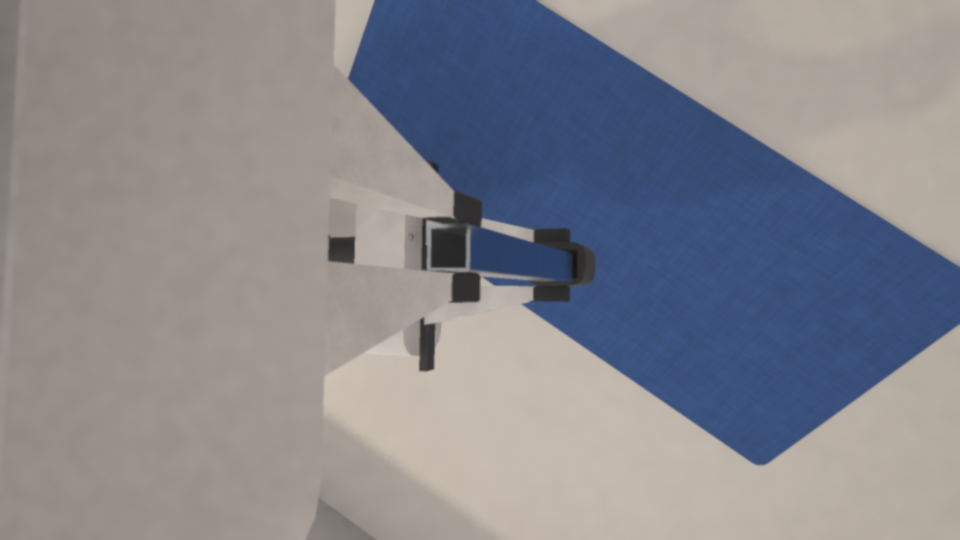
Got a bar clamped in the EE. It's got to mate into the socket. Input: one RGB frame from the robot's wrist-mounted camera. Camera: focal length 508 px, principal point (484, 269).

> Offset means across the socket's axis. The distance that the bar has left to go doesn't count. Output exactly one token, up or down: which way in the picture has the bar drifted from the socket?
down
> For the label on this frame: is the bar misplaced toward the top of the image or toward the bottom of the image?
Bottom
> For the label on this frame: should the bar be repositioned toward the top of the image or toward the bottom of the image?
Top
